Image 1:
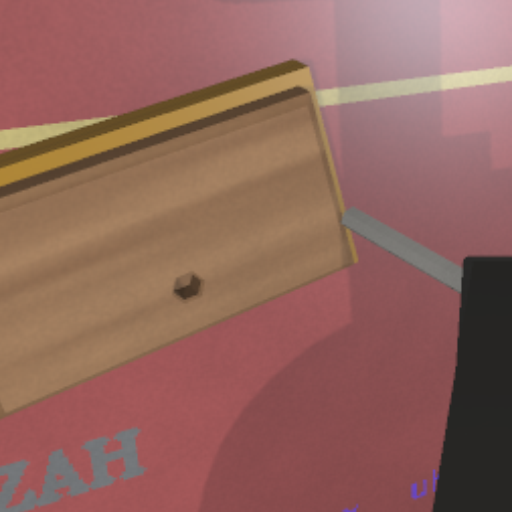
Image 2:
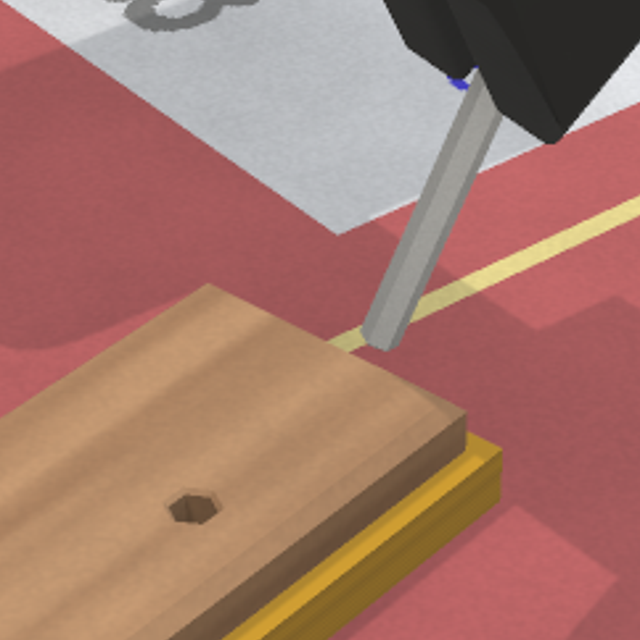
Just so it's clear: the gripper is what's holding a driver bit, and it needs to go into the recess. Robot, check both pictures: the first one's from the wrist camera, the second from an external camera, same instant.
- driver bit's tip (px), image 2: (378, 340)
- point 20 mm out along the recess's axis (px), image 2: (185, 313)
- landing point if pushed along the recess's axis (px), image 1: (344, 213)
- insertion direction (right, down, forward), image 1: [-0.57, -0.33, 0.76]
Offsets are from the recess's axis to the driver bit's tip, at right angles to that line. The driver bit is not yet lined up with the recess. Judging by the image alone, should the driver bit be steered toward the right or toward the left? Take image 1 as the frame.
Toward the left
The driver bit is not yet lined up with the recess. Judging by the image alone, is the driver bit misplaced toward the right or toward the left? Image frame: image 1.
Toward the right
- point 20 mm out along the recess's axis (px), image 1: (234, 342)
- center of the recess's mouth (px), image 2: (193, 505)
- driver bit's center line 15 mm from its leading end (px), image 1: (416, 255)
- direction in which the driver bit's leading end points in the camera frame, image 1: [-0.78, -0.40, 0.48]
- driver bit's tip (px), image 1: (348, 216)
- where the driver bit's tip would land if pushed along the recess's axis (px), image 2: (377, 355)
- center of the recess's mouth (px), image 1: (188, 287)
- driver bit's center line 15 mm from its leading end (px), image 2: (439, 205)
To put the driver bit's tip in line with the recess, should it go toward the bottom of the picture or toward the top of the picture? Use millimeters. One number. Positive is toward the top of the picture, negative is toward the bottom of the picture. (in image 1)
-6.1
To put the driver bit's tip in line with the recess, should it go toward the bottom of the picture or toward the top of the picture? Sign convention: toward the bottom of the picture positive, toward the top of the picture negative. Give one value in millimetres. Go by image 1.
6.1
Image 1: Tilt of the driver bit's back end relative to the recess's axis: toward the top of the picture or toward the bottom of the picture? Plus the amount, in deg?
down, 10.4°
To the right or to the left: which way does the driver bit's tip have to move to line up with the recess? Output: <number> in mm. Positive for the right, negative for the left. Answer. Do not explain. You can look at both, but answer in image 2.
-16.2
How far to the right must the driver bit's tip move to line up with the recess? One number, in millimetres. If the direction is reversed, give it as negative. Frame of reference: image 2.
-16.2
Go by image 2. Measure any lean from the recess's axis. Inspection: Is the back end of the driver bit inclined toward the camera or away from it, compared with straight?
The back end is inclined 3.1° away from the camera.
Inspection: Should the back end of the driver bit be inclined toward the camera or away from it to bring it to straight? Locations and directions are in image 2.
The back end should be inclined 3.1° toward the camera.
